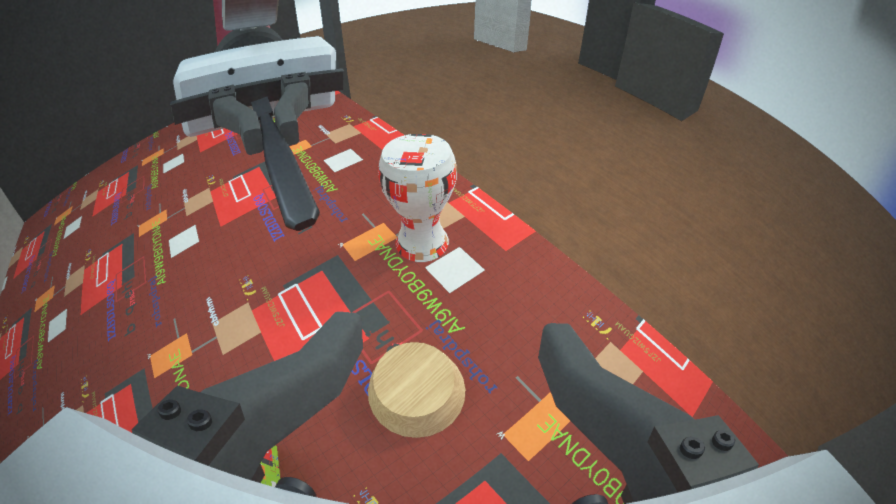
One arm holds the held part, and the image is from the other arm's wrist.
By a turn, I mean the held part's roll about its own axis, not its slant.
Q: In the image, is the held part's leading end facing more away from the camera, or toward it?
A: Toward
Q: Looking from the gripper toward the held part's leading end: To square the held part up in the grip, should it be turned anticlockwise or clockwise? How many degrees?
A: Anticlockwise, 9 degrees
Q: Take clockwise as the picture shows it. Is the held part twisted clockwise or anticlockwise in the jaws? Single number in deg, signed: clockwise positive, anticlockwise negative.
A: -9
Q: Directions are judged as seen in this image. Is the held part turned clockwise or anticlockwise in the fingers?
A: Anticlockwise
